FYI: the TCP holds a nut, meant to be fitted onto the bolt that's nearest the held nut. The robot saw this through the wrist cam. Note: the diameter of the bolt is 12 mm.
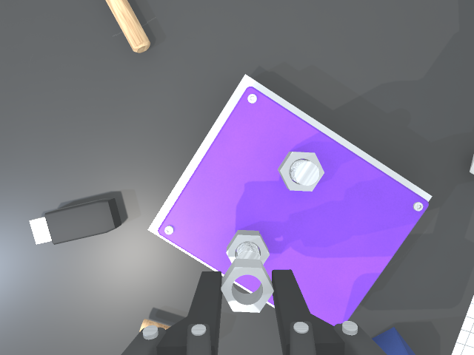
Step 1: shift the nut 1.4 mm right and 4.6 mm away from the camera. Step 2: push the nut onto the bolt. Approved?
No. That move goes the wrong way. Shift the nut 1.4 mm right and 4.6 mm towards the camera. Then guide it straight on.
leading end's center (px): [246, 279]
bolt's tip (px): [248, 262]
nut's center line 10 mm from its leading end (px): [247, 289]
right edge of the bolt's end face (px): [260, 261]
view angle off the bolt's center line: 20°
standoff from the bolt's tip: 9.0 mm
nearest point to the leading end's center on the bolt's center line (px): [249, 269]
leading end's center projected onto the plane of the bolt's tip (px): [246, 271]
